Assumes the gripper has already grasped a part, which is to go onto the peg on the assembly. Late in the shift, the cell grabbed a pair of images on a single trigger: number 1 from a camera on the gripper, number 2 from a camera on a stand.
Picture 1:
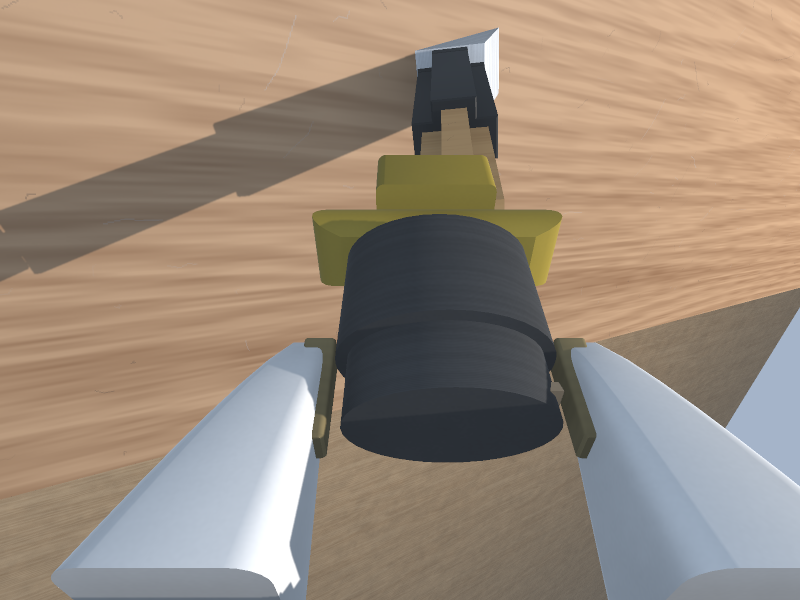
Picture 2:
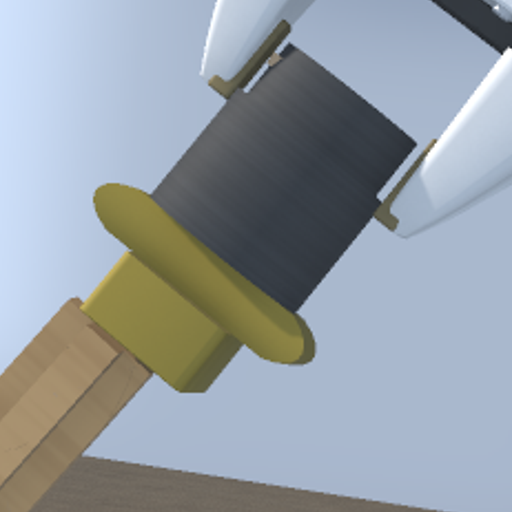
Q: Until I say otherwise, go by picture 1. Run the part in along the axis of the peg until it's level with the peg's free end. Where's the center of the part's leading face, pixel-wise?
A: (431, 198)
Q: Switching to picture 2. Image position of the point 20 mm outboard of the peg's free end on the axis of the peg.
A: (173, 267)
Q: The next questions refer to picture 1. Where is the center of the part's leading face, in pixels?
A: (431, 203)
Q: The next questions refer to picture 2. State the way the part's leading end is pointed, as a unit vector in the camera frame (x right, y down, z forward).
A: [-0.62, 0.77, -0.11]
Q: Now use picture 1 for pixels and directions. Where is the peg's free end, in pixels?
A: (460, 216)
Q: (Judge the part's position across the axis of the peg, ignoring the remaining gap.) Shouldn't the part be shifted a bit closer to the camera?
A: No
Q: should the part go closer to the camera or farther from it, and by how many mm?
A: farther from the camera, 6 mm
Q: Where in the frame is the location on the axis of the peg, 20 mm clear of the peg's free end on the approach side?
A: (463, 255)
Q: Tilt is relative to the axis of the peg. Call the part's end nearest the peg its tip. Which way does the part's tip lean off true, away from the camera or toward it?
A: Toward
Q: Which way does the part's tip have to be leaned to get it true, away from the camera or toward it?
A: Away
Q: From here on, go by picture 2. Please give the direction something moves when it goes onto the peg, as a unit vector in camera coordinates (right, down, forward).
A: [-0.66, 0.75, -0.05]
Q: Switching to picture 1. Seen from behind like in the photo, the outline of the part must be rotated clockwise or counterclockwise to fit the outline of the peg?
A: counterclockwise
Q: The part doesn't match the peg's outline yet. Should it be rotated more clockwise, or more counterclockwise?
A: It should be rotated more counterclockwise.
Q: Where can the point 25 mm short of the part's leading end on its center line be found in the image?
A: (435, 257)
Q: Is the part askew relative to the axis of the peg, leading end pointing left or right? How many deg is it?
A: Left, 3.2°
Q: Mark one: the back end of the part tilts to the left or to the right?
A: right
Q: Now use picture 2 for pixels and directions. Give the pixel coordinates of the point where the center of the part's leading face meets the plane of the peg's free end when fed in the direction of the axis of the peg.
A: (134, 361)
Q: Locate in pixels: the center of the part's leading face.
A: (143, 352)
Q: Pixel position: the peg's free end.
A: (113, 334)
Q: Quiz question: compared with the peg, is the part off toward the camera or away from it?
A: Toward it
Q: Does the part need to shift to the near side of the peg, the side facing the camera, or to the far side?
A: far
